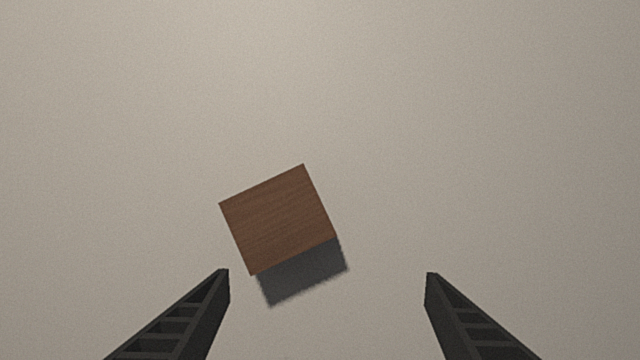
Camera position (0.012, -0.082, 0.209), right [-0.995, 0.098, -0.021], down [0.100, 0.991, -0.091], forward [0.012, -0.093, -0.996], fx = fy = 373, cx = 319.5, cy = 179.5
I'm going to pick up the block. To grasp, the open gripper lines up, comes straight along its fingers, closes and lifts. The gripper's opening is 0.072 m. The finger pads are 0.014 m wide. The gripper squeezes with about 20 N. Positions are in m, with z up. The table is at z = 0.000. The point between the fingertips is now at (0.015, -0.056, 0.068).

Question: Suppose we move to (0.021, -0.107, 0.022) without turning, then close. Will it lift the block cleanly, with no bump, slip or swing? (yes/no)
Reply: no

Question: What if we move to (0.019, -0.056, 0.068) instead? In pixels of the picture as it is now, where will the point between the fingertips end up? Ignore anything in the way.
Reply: (317, 287)

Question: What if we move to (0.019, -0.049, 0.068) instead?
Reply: (317, 308)
